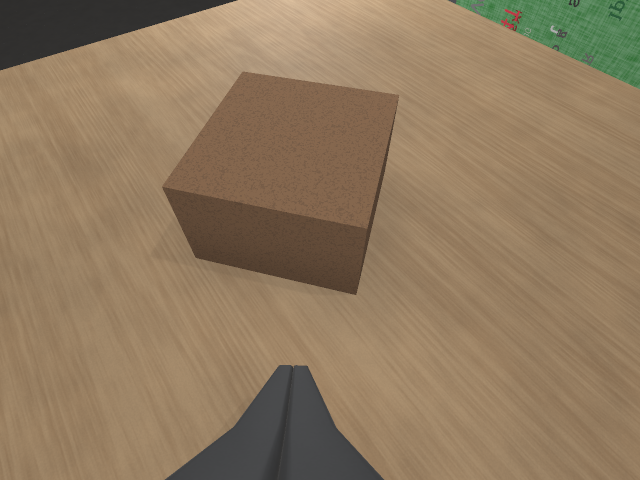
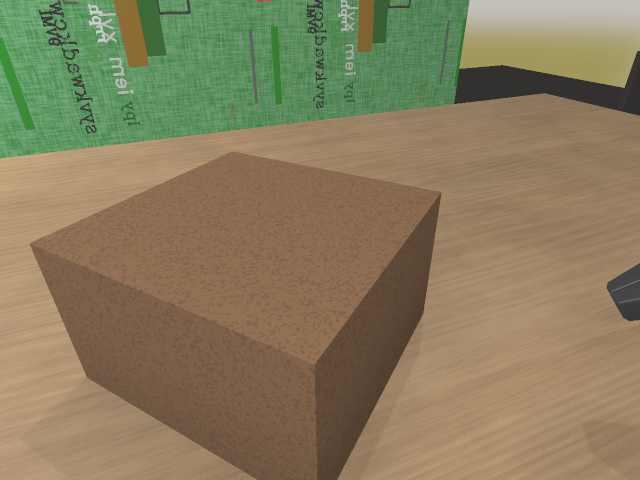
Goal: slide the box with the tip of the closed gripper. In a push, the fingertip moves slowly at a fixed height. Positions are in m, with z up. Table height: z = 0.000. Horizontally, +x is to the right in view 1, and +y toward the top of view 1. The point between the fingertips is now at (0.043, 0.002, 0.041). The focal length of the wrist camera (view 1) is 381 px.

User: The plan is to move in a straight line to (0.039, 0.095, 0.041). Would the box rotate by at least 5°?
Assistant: No
